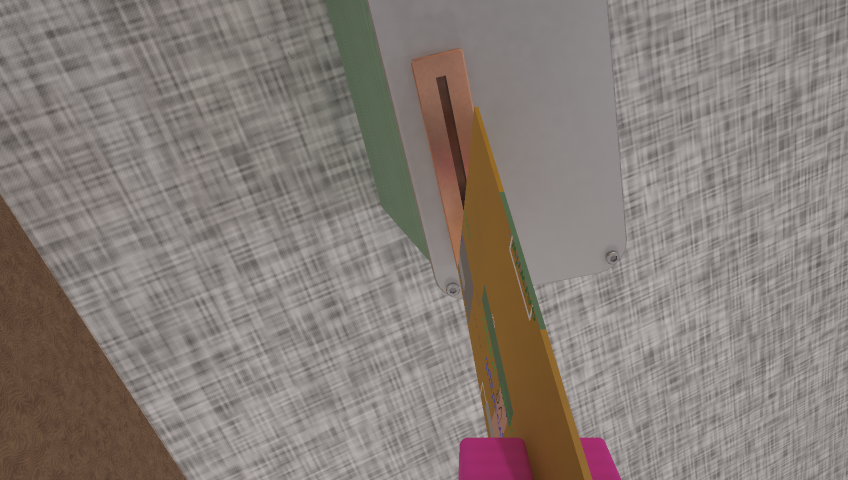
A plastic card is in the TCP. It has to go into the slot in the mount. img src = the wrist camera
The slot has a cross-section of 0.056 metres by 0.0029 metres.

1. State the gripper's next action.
Tilt the plastic card's rear end 24 degrees toward the camera, pivoting on its tip. Turn it 13 degrees counterclockwise, as seen from its rear end. Then slide it straight in.
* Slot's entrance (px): (459, 169)
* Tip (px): (466, 199)
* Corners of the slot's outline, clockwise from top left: (435, 77), (445, 75), (480, 250), (472, 252)
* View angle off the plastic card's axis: 43 degrees
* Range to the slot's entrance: 16.0 cm
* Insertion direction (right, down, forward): [0.00, -0.39, 0.92]
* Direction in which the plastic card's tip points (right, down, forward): [-0.09, -0.72, 0.69]
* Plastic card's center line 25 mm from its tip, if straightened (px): (475, 237)
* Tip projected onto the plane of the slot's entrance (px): (459, 169)
